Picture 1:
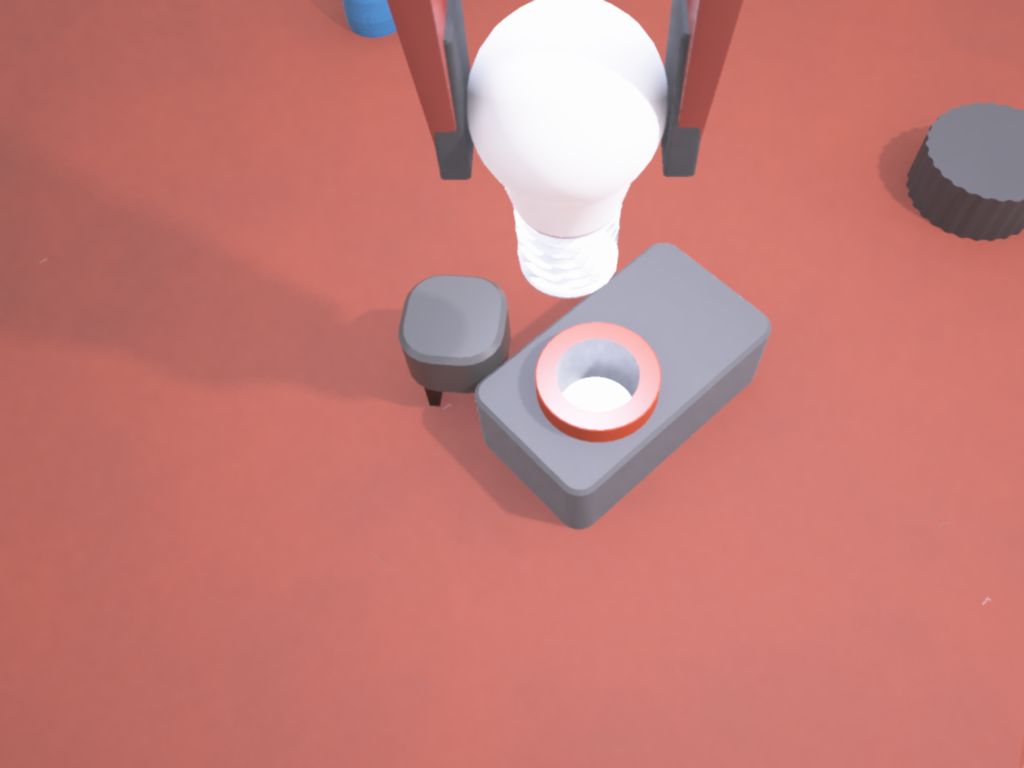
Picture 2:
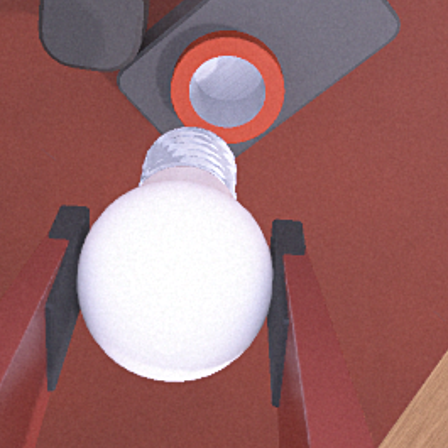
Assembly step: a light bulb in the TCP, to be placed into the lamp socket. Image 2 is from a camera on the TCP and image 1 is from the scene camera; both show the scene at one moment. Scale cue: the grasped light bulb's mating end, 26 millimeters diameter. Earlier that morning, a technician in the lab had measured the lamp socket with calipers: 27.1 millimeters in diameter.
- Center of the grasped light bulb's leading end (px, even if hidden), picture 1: (567,260)
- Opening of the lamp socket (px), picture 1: (597,374)
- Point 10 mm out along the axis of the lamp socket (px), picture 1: (598,358)
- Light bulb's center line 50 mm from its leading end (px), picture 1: (566,116)
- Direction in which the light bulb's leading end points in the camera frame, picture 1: [0.06, 0.49, 0.87]
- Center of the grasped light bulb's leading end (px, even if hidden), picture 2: (190,166)
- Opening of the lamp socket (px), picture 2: (227,92)
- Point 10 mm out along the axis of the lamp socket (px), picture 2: (226,102)
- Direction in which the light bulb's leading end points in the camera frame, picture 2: [0.03, -0.36, 0.93]
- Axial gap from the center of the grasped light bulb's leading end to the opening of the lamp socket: 60 mm
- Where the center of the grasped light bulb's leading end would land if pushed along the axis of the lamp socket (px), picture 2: (200,90)
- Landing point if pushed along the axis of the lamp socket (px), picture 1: (568,374)

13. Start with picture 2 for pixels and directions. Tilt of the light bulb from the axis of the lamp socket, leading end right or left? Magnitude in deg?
0.0 degrees

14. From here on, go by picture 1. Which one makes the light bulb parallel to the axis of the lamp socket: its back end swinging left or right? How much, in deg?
0.0 degrees

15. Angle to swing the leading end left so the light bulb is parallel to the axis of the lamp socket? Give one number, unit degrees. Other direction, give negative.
0.0
